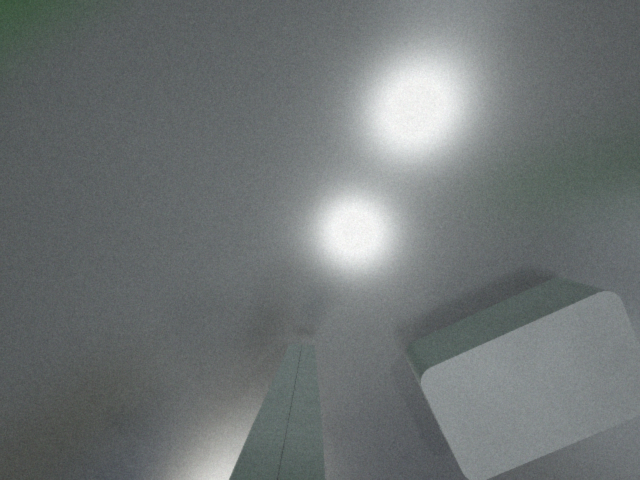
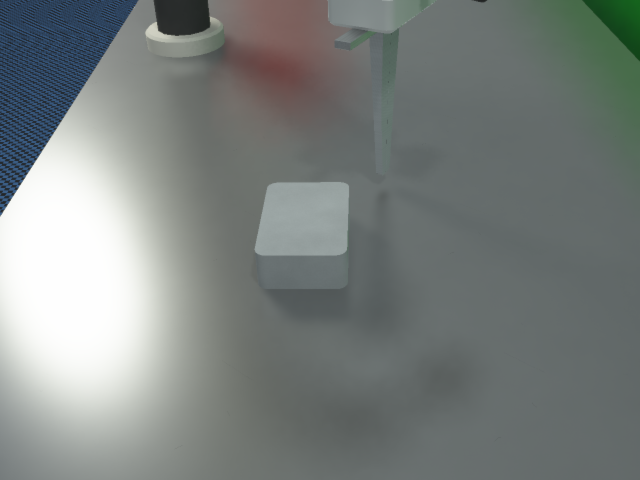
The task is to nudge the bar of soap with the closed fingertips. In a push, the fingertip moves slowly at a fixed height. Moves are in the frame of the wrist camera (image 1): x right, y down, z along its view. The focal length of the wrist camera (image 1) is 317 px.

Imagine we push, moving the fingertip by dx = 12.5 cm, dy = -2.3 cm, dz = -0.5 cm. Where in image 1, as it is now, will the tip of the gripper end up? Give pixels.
(561, 304)

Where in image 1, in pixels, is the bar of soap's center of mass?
(520, 373)

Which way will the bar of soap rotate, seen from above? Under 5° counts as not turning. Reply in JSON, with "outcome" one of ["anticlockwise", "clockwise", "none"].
{"outcome": "clockwise"}

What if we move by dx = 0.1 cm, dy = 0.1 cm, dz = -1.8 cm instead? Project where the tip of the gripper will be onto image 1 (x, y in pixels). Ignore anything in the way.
(302, 365)

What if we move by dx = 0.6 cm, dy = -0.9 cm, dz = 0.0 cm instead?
(315, 329)

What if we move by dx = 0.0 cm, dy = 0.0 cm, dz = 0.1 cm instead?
(302, 347)

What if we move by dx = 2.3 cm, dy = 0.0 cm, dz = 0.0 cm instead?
(348, 348)
